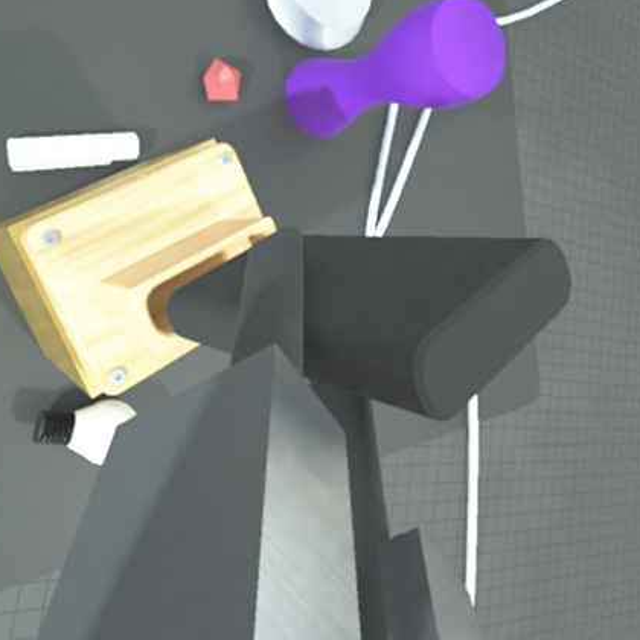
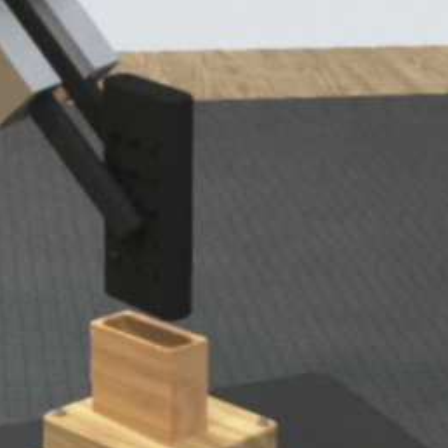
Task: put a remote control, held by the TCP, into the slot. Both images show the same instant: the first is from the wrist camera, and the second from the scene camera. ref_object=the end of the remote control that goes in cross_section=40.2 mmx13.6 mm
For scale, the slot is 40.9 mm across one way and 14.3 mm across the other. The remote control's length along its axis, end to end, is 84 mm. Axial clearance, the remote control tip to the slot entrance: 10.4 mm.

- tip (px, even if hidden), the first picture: (233, 284)
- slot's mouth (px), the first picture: (218, 281)
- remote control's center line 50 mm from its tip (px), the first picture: (359, 301)
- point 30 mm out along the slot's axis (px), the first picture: (269, 288)
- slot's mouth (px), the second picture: (148, 330)
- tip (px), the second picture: (147, 303)
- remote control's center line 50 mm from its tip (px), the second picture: (147, 176)
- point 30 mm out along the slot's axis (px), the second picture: (147, 253)
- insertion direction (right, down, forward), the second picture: [-0.03, 0.97, 0.23]
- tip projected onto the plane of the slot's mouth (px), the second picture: (148, 330)
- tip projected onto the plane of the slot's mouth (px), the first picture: (217, 281)
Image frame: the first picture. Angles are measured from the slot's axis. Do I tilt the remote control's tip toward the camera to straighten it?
No.
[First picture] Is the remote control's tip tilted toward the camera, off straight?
Yes.
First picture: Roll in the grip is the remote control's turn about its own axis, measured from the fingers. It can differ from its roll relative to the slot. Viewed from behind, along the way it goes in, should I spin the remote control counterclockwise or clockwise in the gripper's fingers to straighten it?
counterclockwise
